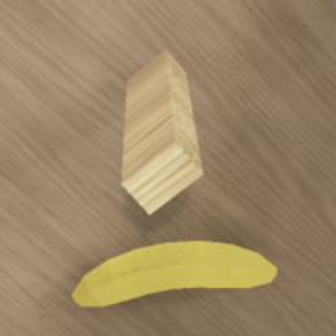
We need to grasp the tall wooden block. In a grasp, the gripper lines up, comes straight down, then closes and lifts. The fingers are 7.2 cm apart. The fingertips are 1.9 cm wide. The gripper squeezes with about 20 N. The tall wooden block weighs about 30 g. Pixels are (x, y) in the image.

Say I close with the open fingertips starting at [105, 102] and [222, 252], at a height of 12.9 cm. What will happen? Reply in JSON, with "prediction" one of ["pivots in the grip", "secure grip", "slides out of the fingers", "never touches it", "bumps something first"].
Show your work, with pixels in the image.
Way in: clear.
Between the pads: nothing. They close 0.3 cm short of it.
Answer: {"prediction": "never touches it"}
